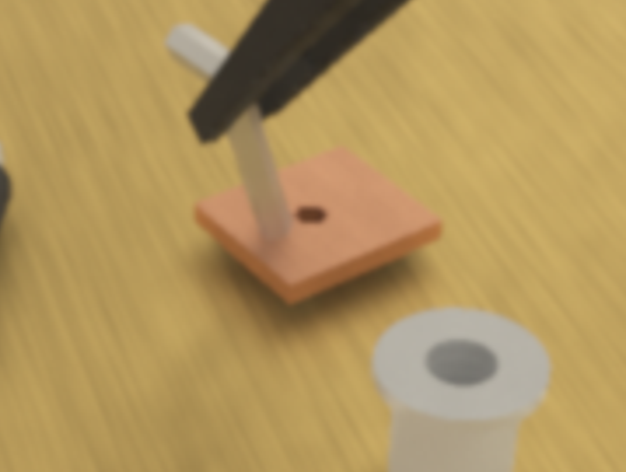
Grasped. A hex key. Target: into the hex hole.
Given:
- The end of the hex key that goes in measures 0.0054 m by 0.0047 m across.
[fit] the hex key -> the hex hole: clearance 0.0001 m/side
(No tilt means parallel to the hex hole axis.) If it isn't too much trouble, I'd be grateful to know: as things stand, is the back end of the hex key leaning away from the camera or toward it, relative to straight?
Toward
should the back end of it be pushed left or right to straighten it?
right
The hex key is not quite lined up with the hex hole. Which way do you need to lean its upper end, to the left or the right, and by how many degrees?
To the right, 13°
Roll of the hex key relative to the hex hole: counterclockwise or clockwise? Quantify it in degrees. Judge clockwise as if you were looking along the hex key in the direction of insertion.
Can't tell exactly from this view: probably between 6° clockwise and 35° counterclockwise. I'd look again from closer, or from another side.
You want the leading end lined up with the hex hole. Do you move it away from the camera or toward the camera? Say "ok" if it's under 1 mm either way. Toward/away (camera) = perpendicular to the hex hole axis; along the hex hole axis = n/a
away
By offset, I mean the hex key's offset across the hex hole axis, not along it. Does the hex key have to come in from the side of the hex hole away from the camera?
No
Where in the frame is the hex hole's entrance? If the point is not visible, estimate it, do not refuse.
[310, 214]
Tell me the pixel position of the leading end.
[276, 229]
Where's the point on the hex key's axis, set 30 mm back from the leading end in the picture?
[228, 79]
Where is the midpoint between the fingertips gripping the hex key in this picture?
[228, 118]
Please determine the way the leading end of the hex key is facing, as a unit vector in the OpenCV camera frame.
[0.24, 0.55, 0.80]
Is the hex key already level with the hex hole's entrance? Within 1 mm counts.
yes
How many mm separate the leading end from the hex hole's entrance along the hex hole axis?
0.7 mm
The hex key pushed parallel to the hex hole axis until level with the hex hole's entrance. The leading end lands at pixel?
[276, 233]
